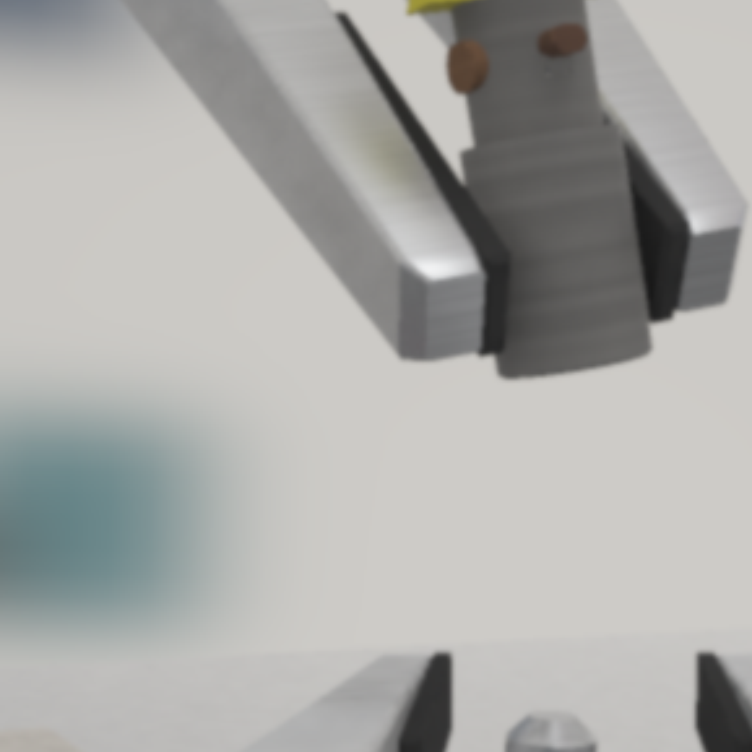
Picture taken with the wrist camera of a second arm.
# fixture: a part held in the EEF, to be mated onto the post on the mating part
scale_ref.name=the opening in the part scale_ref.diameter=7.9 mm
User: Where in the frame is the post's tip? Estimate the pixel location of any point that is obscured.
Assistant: (553, 715)
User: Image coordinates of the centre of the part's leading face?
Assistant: (575, 365)
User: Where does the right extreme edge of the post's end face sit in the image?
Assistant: (577, 716)
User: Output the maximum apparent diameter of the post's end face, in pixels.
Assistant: 48
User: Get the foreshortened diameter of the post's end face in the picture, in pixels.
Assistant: 10
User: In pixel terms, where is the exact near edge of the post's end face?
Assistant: (552, 720)
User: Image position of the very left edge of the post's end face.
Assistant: (529, 713)
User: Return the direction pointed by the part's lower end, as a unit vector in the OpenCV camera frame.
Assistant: [0.16, 0.96, 0.24]
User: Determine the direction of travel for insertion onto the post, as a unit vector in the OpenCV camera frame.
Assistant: [-0.06, 0.99, 0.14]
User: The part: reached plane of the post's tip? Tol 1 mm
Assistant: no
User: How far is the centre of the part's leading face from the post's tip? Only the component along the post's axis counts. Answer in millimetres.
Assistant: 27 mm
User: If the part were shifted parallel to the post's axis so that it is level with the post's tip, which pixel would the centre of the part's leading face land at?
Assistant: (552, 715)
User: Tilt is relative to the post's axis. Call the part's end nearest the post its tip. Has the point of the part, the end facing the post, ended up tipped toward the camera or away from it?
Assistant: Away from it
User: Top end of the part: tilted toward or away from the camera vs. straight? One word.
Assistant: toward
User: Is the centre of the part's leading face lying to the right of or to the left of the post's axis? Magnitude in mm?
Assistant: 0 mm
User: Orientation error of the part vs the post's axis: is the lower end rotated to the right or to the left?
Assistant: right
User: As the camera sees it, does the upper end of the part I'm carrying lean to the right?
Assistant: No
